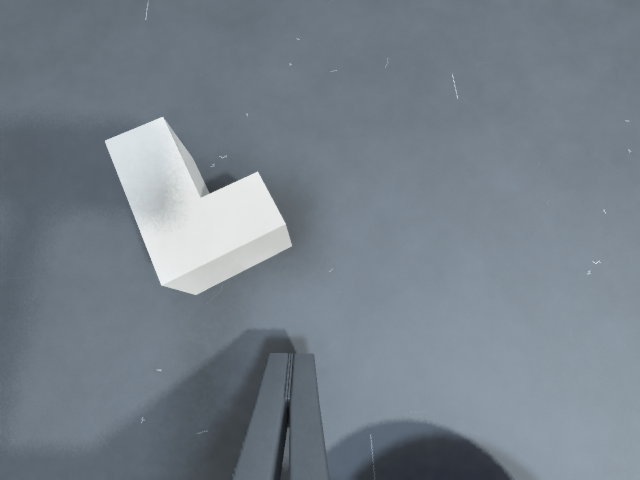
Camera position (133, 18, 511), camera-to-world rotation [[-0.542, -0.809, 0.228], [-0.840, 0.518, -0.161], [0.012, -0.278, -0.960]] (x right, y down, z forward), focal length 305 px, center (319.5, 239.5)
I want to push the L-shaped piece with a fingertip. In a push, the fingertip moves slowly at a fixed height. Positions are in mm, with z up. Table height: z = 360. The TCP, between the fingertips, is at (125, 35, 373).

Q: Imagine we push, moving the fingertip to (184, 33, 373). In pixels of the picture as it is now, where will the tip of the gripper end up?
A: (230, 250)

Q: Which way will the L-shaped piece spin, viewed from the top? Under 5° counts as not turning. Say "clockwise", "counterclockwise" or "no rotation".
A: no rotation
